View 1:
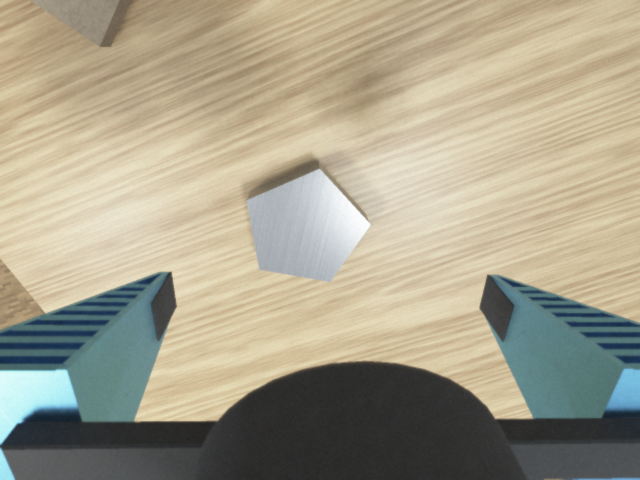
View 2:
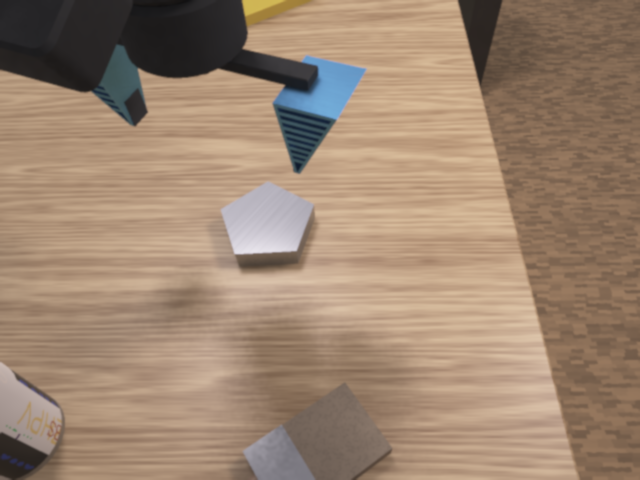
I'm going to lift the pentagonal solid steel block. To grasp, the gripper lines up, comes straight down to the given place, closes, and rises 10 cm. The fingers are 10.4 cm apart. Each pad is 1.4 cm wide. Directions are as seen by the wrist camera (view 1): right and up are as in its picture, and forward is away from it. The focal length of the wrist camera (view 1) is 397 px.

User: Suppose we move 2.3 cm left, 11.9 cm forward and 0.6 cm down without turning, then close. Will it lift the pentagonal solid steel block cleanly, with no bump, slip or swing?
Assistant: No.

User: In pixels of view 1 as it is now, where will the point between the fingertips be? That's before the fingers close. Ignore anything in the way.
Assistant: (290, 275)

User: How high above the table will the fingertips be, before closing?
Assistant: 0.5 cm
